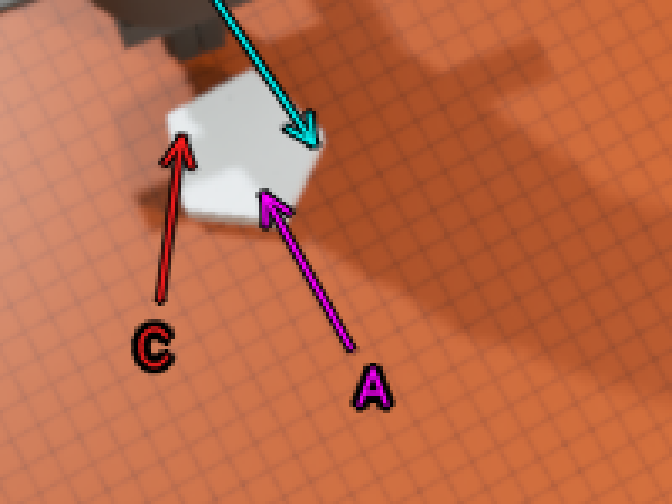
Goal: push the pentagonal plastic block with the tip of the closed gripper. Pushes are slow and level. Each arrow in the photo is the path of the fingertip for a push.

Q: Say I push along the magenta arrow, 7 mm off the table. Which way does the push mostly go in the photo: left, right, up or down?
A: up

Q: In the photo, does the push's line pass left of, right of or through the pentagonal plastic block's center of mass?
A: Through it

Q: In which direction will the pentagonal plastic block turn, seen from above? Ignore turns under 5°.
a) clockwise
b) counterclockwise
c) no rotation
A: c
